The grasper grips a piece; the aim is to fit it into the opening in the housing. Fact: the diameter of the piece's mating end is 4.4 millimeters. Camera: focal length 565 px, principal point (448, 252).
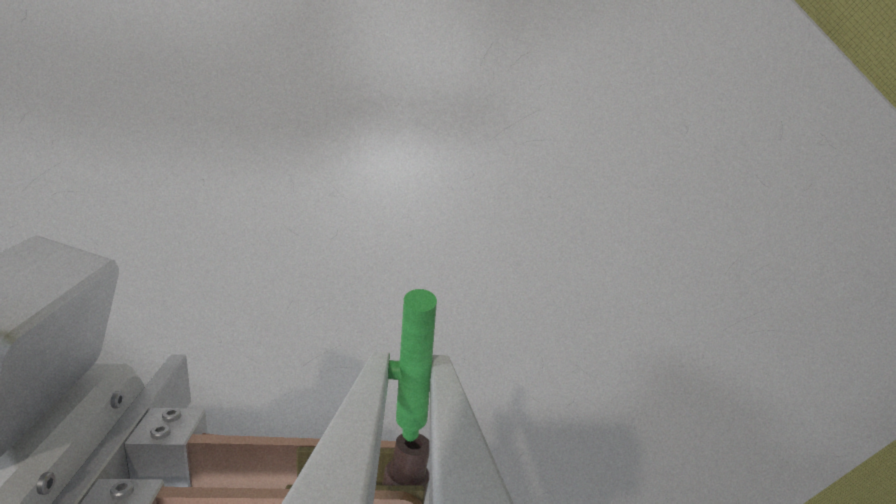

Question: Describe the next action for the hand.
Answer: Tilt the piece's rear end 4 deg to the right and 19 deg away from the viewer, pivoting on its tip. Shift the piece 1.2 mm to the right and 1.1 mm away from the viewer. Then slide it straight in.
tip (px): (410, 436)
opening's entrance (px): (413, 443)
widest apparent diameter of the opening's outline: 18 px
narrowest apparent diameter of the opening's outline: 12 px
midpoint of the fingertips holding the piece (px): (410, 366)
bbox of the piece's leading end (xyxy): [405, 432, 415, 441]
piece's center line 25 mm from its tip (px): (414, 376)
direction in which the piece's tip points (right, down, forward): [-0.08, 0.79, 0.61]
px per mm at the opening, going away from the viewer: 2.3
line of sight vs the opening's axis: 52 deg
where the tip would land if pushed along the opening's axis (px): (408, 445)
